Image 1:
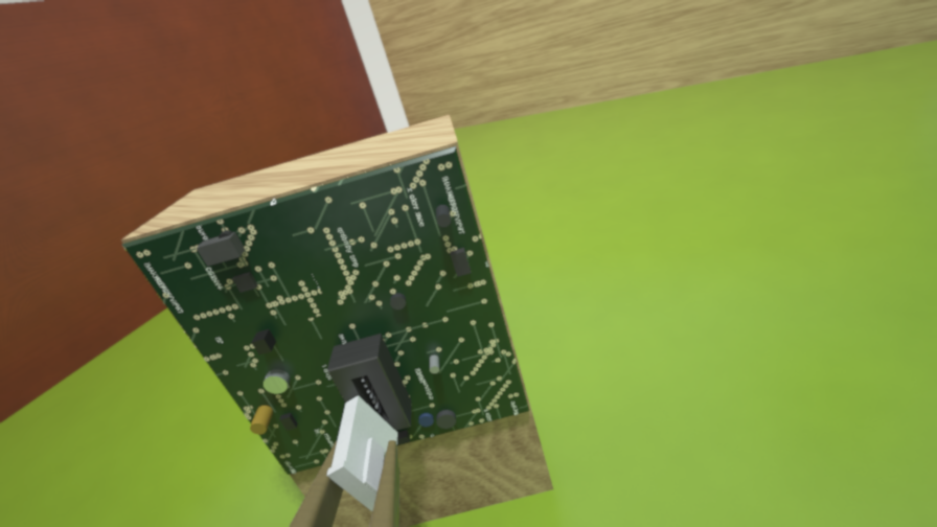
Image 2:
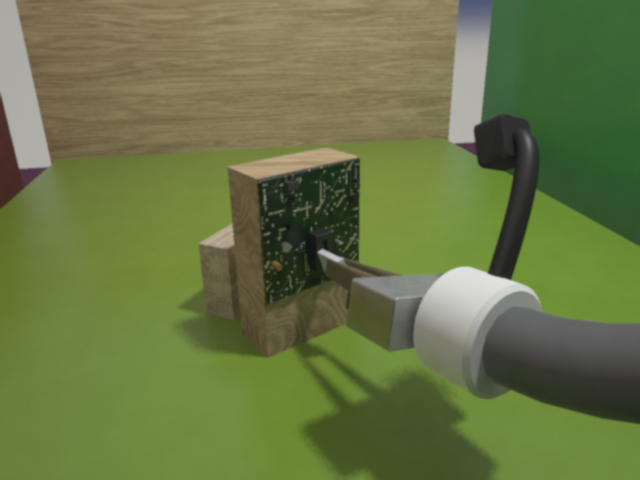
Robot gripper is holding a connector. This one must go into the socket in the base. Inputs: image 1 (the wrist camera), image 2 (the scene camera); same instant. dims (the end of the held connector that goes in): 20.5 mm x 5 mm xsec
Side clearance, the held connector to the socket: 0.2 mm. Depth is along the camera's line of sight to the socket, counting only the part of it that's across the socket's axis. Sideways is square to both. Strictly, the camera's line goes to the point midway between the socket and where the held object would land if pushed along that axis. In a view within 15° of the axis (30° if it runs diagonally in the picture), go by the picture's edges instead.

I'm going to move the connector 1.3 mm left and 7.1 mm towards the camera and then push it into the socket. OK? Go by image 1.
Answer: Not yet. Turn the connector 18.0 degrees clockwise, as seen from its tail end. Then make that move, and push it straight in.
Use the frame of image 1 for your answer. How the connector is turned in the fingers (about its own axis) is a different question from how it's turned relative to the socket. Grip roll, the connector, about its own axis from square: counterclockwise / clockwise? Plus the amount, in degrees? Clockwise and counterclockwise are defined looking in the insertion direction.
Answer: Counterclockwise, 31.6 degrees
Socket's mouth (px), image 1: (370, 400)
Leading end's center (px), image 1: (372, 417)
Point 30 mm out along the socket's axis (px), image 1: (358, 483)
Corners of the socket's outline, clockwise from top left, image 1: (350, 379), (366, 374), (389, 420), (374, 424)
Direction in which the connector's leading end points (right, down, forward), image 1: [-0.09, -0.44, 0.90]
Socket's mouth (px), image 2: (324, 252)
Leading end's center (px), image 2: (323, 260)
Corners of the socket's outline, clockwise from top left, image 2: (321, 241), (327, 239), (327, 262), (322, 264)
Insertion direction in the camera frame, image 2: [-0.60, -0.30, 0.74]
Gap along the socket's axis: 0.4 mm
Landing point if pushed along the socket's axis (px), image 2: (322, 260)
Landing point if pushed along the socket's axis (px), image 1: (372, 416)
